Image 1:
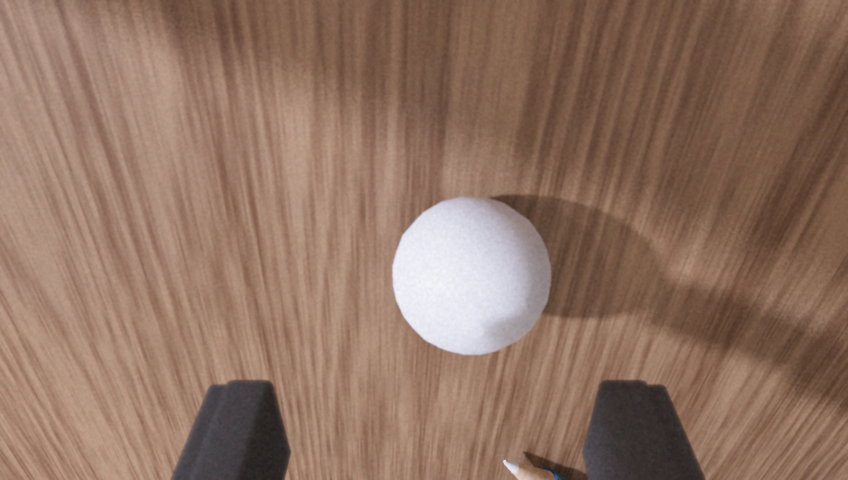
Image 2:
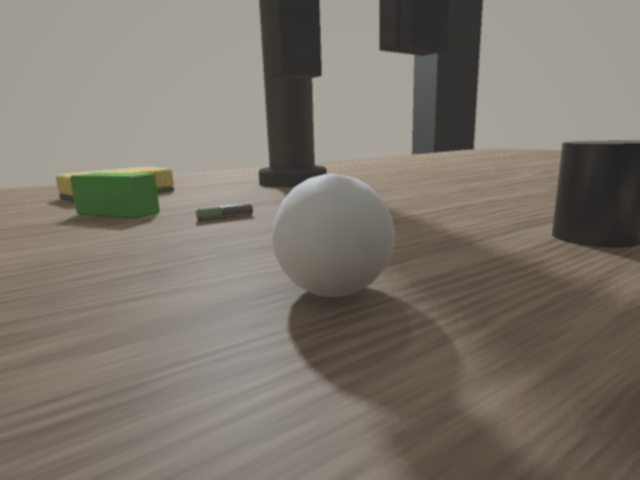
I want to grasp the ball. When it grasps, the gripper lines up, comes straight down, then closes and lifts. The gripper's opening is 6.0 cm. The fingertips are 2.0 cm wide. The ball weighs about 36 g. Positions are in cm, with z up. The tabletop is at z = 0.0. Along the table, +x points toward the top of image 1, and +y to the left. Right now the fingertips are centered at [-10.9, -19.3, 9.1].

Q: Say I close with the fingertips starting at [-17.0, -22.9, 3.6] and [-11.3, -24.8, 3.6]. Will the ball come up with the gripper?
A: No
